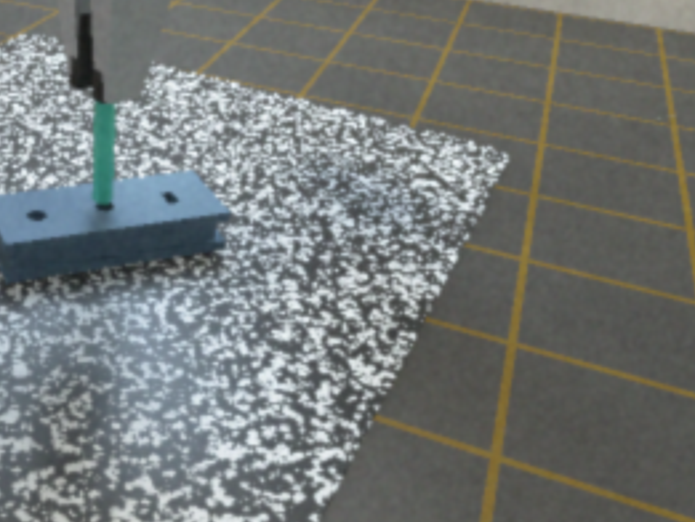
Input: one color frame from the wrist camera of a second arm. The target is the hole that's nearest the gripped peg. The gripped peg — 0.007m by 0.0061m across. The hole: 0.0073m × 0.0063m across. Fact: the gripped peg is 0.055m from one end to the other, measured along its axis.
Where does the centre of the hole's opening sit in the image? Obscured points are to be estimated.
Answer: x=104, y=206

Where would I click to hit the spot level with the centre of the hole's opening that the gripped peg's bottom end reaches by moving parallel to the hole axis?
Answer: x=102, y=206

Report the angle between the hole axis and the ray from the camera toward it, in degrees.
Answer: 60.6°

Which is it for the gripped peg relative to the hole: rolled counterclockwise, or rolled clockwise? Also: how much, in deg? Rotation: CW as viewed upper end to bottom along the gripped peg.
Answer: Hard to tell from this view: somewhere between 7.0° clockwise and 53.0° counterclockwise. I'd look again from closer, or from another side.

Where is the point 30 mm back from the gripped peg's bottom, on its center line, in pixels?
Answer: x=104, y=119

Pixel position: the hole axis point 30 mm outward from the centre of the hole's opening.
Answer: x=109, y=125

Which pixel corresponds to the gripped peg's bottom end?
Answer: x=102, y=199
